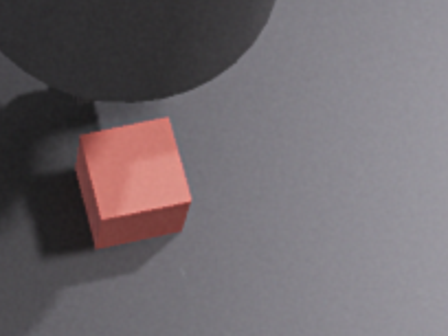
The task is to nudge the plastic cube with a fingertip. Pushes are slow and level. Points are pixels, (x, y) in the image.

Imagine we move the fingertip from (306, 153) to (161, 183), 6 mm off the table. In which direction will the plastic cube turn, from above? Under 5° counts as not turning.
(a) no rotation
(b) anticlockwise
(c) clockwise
a
